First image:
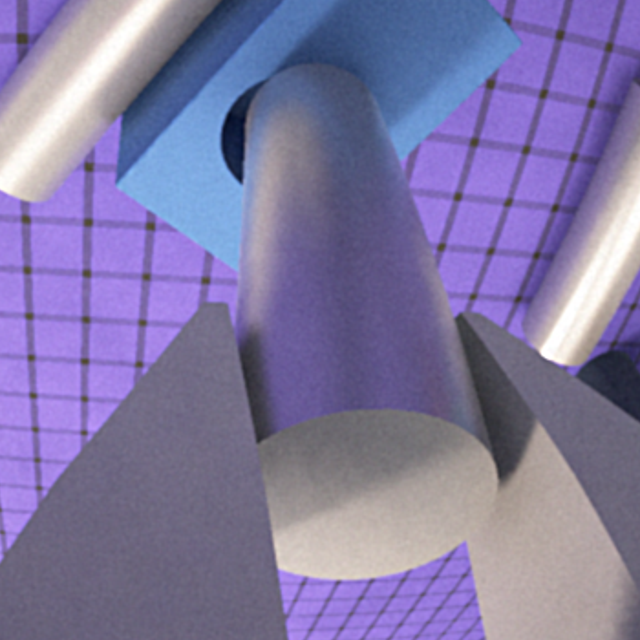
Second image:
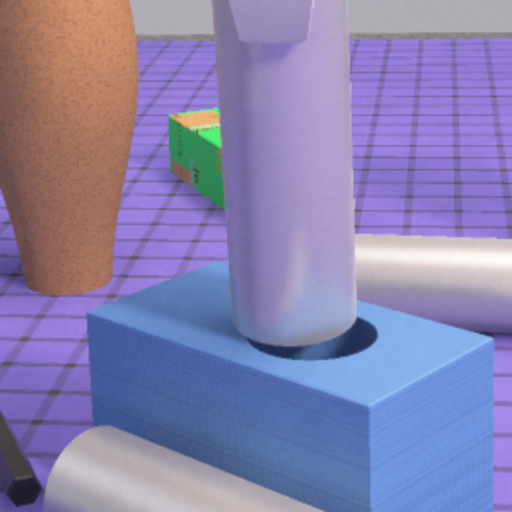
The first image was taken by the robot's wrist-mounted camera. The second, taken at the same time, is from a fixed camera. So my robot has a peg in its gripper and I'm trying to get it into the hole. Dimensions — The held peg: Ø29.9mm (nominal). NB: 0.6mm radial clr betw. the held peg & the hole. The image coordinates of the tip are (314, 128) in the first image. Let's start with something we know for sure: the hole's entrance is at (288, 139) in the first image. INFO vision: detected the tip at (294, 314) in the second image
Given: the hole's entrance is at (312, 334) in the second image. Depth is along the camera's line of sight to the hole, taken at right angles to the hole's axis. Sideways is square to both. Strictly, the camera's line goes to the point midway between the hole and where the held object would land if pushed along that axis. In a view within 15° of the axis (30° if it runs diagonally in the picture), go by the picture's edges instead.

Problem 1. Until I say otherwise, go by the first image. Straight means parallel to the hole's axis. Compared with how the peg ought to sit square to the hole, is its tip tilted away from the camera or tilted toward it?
Away from the camera
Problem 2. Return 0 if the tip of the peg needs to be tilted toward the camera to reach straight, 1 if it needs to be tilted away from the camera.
0
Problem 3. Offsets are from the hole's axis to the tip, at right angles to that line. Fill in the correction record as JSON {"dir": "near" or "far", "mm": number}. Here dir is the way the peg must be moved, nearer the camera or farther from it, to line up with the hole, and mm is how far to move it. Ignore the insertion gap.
{"dir": "far", "mm": 1.6}
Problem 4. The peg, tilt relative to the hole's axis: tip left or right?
Right
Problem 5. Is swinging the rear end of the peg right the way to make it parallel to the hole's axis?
Yes
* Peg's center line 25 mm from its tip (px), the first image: (322, 180)
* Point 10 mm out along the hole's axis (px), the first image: (296, 159)
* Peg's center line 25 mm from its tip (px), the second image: (289, 219)
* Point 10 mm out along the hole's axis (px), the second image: (311, 294)
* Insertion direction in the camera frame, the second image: [0.03, 0.97, 0.23]
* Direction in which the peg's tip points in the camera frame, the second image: [0.05, 0.93, 0.36]
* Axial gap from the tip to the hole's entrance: 3.2 mm
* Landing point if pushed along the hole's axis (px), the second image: (294, 326)
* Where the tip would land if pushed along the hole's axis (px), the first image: (311, 122)
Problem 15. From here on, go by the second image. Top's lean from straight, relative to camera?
7.7° toward the camera.
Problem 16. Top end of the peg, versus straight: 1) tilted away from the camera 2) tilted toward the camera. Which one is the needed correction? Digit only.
1
